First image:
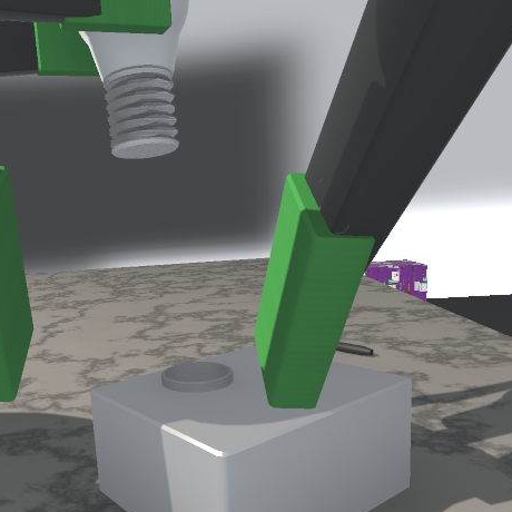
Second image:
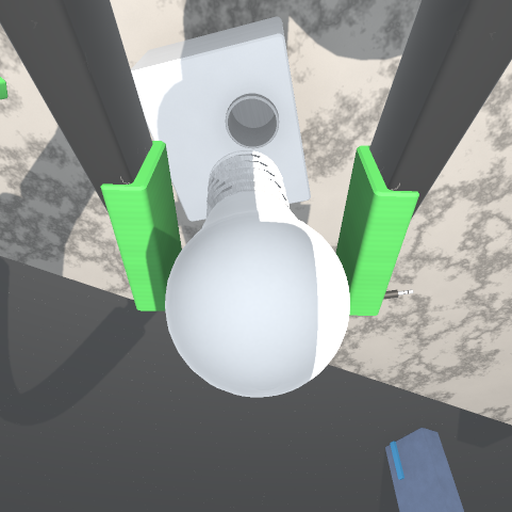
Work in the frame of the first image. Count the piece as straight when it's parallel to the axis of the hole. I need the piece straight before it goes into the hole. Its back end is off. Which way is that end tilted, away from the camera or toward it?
Away from the camera.

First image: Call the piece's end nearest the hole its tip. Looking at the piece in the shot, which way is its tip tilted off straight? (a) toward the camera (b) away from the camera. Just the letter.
a

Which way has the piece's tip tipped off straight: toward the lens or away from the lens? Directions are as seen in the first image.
Toward the lens, by 5°.

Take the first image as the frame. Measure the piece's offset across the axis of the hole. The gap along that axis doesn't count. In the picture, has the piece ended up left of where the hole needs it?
Yes

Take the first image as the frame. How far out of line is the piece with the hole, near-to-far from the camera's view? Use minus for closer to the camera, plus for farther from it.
-6 mm

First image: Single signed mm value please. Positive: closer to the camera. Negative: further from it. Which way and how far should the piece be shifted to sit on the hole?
-6

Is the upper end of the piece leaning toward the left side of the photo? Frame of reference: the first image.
Yes

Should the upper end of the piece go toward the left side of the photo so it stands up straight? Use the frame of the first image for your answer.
No

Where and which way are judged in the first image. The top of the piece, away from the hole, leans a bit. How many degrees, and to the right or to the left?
2° to the left
